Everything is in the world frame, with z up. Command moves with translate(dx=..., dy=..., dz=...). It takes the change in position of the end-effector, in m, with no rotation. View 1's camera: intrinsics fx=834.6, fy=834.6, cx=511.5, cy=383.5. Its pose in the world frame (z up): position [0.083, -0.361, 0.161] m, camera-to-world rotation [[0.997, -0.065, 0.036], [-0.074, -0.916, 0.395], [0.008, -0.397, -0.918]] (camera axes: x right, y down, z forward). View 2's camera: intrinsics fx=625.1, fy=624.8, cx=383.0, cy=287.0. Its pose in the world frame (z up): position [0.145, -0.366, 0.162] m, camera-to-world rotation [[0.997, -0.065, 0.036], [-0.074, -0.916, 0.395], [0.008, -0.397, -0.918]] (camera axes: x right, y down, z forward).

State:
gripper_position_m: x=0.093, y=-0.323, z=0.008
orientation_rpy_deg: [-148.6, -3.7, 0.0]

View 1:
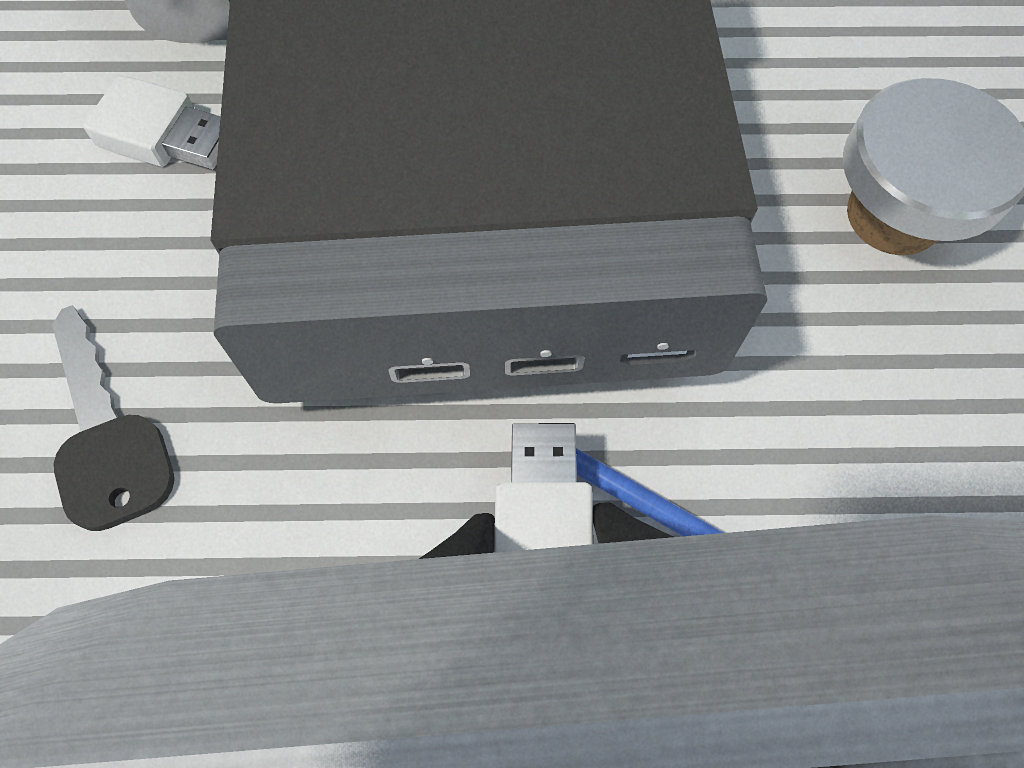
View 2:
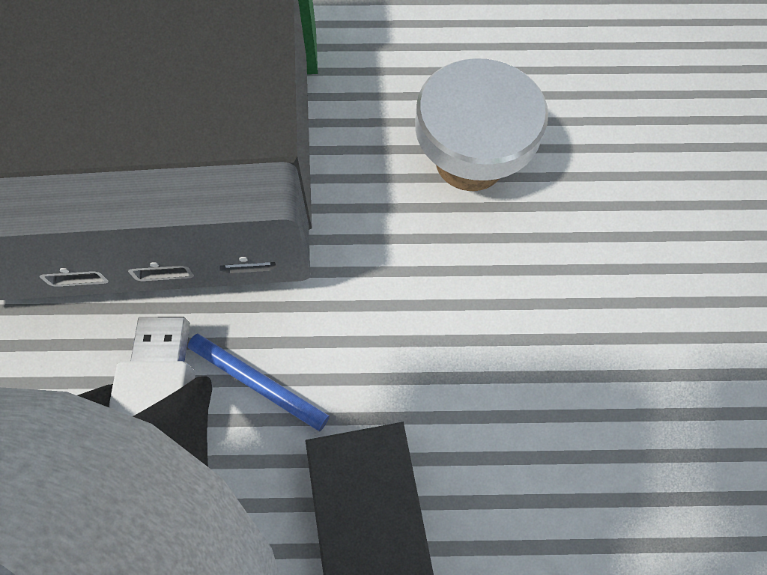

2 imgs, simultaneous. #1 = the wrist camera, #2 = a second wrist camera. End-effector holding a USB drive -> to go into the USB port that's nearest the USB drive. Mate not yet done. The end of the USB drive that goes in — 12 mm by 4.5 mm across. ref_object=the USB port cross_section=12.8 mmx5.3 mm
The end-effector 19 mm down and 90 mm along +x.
translate(dx=0.090, dy=0.000, dz=-0.019)
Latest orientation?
[-148.6, -3.7, 0.0]
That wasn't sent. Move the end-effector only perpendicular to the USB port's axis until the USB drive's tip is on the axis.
translate(dx=0.001, dy=0.000, dz=0.007)
